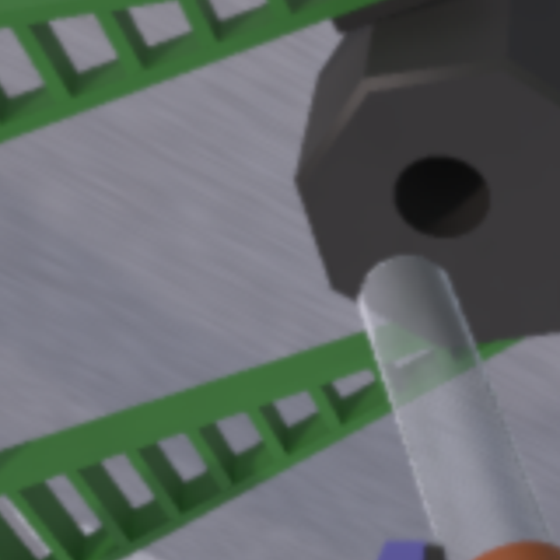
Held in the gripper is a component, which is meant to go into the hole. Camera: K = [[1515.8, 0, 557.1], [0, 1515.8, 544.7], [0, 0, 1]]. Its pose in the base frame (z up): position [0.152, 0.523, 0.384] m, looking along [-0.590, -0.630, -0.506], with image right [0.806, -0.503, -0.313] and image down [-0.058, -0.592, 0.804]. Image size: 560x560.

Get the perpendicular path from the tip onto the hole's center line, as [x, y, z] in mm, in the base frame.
[2.5, -1.5, -0.9]

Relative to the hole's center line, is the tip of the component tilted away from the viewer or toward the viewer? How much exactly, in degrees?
3° away

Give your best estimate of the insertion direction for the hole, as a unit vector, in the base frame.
[-0.35, 0.00, -0.94]

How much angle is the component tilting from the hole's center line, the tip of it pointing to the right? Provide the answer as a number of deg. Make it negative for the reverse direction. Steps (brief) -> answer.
Tip at (403,290)
30 mm back along its center line: (473,483)
If it were straight, that would be at (377,493)
The difference has a component of 94.7 px to the right
At about 10.94 px/mm, that's 94.7 / 10.94 = 8.7 mm
Its tail end leans asin(8.7 / 30) = 17° that way, so its tip points to the left
=> -17

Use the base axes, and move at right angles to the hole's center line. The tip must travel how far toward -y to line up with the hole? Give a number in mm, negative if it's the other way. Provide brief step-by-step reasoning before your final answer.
Move to the right ≈ 3.0 mm, along [0.72, -0.63, -0.27]
Move away from the viewer ≈ -0.5 mm, along [-0.59, -0.77, 0.22]
y: 3.0 × -0.63 + -0.5 × -0.77 = -1.5 mm
=> 1.5

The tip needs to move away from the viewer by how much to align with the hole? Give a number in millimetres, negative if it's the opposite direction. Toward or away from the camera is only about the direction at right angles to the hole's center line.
-0.5

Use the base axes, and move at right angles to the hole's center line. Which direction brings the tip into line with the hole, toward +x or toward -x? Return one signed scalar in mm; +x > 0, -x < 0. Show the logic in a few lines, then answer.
Move to the right ≈ 3.0 mm, along [0.72, -0.63, -0.27]
Move away from the viewer ≈ -0.5 mm, along [-0.59, -0.77, 0.22]
x: 3.0 × 0.72 + -0.5 × -0.59 = 2.5 mm
=> 2.5

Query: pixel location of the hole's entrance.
(442,197)

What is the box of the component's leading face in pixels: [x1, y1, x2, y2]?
[361, 255, 443, 324]

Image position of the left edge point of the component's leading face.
(361,292)

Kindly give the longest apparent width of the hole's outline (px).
98

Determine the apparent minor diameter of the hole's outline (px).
81

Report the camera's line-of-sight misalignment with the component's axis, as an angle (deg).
38

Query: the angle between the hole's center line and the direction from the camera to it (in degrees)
34

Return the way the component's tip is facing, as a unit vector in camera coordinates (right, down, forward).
[-0.28, -0.70, 0.65]

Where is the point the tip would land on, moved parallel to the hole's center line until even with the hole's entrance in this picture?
(414,198)

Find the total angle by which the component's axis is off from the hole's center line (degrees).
17
